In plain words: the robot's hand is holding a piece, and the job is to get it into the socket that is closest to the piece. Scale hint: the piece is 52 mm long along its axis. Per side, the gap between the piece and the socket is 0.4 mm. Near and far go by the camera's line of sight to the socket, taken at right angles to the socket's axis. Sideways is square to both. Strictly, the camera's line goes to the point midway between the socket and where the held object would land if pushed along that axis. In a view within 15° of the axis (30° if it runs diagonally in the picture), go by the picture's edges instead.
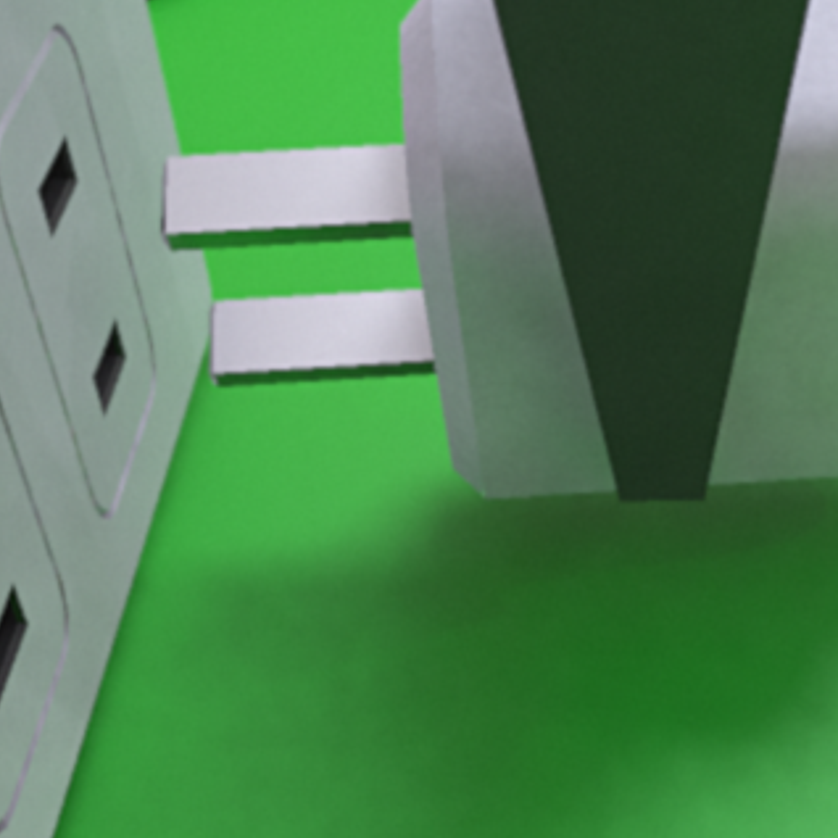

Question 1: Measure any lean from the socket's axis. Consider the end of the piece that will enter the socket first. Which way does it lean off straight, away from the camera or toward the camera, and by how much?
Toward the camera, 4°

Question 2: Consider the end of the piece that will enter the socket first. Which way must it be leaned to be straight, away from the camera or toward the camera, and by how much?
Away from the camera, 4°

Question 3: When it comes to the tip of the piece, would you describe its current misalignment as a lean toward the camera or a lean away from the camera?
Toward

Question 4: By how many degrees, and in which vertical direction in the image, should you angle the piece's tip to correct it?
2° up
